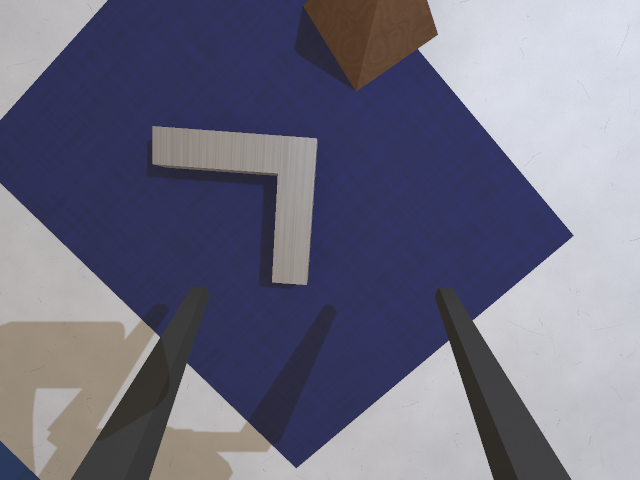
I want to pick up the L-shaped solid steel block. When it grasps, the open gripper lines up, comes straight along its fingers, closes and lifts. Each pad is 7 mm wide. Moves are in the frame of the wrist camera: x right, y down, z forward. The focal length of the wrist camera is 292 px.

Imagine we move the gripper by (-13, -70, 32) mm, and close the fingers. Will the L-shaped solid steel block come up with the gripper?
No.

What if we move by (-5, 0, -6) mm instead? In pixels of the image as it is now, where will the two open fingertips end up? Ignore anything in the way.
(189, 293) and (430, 294)

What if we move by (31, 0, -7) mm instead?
(276, 293) and (520, 294)

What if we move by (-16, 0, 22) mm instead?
(192, 282) and (386, 283)

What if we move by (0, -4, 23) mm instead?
(225, 275) and (418, 276)

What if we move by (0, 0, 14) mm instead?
(219, 285) and (424, 286)

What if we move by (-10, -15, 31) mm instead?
(211, 251) and (394, 252)
